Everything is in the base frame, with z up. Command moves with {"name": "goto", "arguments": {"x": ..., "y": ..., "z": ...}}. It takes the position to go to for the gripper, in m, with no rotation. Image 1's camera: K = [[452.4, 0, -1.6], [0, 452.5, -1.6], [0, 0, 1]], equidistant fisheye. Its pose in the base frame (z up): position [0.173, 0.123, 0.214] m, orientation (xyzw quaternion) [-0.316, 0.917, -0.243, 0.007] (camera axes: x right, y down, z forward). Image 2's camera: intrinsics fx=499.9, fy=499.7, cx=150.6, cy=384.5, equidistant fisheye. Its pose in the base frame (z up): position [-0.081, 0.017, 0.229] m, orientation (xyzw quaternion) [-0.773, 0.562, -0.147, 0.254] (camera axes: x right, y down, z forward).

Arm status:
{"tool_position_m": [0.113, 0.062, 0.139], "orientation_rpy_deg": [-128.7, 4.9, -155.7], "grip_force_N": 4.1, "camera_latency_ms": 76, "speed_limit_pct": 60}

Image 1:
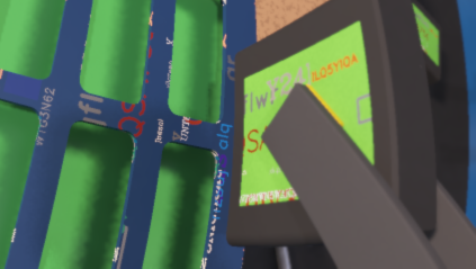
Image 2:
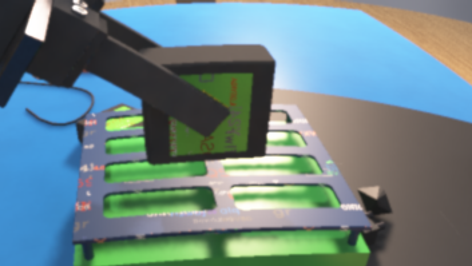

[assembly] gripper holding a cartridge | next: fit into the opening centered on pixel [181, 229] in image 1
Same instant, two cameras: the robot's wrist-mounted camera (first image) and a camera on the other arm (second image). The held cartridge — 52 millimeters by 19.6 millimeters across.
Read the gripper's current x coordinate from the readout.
0.113
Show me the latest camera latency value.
76 ms
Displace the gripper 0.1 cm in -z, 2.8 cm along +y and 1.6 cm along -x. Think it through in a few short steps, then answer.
Now at [0.113, 0.062, 0.139]
Move by [-0.016, 0.028, -0.001]
x: 0.113 - 0.016 = 0.097
y: 0.062 + 0.028 = 0.090
z: 0.139 - 0.001 = 0.138
Answer: {"name": "goto", "arguments": {"x": 0.097, "y": 0.090, "z": 0.138}}
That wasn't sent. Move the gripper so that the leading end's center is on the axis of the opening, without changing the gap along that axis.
{"name": "goto", "arguments": {"x": 0.109, "y": 0.083, "z": 0.139}}
